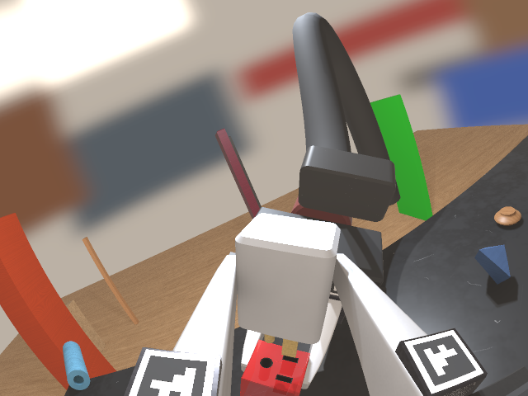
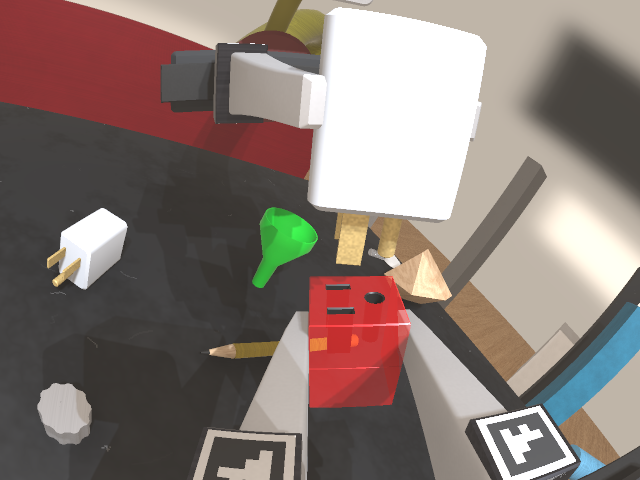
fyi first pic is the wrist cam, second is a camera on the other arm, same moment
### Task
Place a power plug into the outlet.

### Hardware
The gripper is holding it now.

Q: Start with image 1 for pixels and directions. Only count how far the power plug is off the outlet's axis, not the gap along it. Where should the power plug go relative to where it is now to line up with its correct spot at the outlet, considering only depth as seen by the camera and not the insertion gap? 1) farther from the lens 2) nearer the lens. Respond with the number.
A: 2

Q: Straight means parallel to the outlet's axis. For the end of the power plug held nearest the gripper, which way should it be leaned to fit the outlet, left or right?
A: right

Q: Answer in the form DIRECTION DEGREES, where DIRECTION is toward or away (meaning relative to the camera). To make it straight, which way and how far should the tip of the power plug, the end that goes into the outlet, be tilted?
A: away 5

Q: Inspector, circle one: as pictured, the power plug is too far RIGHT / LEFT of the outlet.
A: Left

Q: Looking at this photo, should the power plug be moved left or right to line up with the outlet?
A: It should be moved right.
